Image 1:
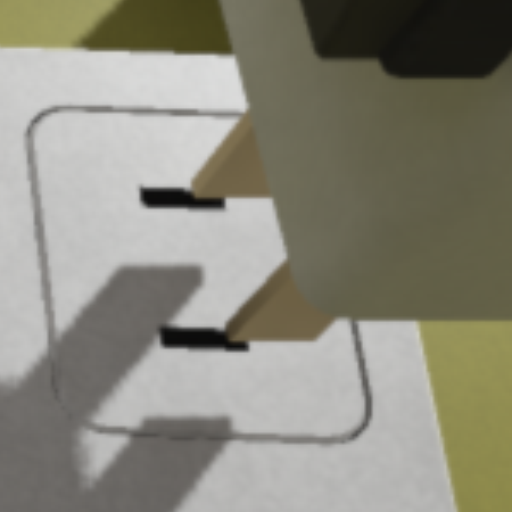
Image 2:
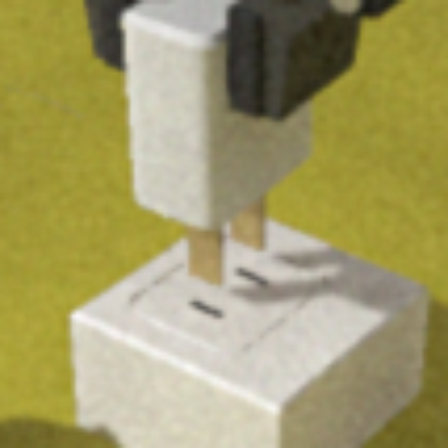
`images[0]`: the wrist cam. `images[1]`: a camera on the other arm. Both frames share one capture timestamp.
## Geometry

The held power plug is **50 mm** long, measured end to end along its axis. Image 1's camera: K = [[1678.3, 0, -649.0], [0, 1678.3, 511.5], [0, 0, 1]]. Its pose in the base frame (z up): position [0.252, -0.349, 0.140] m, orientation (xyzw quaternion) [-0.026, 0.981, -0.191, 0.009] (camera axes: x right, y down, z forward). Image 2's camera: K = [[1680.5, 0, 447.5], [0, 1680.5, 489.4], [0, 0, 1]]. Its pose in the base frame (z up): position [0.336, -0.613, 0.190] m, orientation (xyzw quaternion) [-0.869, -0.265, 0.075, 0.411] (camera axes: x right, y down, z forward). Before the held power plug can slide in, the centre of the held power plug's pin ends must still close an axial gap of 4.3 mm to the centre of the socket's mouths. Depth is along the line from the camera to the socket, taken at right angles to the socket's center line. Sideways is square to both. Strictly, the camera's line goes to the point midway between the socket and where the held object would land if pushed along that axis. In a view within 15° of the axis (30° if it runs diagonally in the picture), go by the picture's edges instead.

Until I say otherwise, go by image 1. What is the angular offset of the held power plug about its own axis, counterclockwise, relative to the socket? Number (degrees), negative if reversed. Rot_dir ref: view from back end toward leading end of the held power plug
3
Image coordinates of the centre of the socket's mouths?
(193, 267)
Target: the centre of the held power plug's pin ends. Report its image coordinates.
(248, 262)
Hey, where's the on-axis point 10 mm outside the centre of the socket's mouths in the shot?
(255, 197)
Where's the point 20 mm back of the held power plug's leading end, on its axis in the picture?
(398, 96)
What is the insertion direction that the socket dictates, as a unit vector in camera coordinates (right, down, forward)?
[0.01, 0.38, 0.93]
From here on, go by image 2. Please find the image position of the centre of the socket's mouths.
(230, 292)
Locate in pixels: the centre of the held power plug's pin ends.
(228, 263)
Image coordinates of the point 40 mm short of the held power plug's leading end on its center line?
(223, 49)
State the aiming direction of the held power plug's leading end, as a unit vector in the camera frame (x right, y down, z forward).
[-0.07, 0.74, 0.67]
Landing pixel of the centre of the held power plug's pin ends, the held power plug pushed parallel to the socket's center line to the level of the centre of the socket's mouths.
(227, 283)
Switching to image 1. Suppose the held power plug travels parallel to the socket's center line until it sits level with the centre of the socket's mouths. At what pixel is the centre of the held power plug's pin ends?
(221, 290)
